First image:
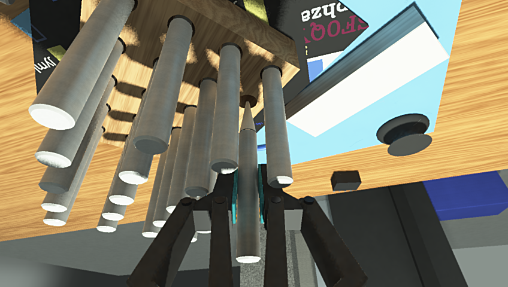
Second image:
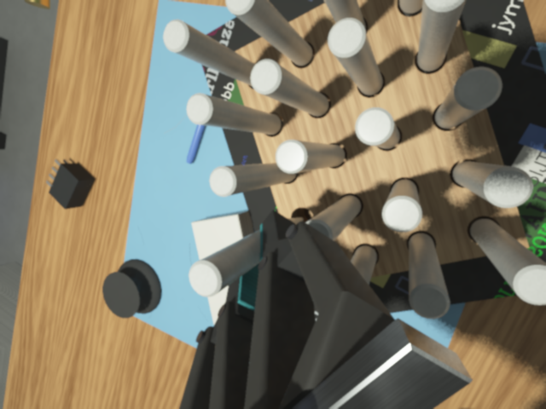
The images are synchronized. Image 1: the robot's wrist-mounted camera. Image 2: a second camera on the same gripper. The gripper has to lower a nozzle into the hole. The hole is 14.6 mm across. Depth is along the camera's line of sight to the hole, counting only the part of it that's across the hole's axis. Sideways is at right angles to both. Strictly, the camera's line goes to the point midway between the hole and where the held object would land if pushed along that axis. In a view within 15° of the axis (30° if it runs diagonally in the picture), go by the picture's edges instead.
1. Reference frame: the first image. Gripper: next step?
It's lined up and straight, so push it straight in.

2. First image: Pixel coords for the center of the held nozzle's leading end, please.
(247, 102)

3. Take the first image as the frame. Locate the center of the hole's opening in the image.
(247, 102)

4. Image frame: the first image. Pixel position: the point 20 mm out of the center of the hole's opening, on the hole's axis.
(247, 123)

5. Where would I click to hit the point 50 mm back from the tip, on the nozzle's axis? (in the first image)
(247, 161)

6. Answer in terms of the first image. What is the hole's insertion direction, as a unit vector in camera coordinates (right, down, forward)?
[-0.02, -0.82, 0.57]

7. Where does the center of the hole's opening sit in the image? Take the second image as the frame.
(302, 219)

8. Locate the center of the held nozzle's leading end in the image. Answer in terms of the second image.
(301, 219)

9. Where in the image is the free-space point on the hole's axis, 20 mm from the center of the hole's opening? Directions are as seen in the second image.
(291, 225)

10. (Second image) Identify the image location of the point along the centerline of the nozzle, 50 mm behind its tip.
(270, 238)

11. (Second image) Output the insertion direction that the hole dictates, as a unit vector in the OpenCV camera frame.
[0.37, -0.13, 0.92]

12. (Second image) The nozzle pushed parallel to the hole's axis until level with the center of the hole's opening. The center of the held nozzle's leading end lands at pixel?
(301, 219)

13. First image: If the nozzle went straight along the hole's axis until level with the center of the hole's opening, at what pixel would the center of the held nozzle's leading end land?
(247, 102)
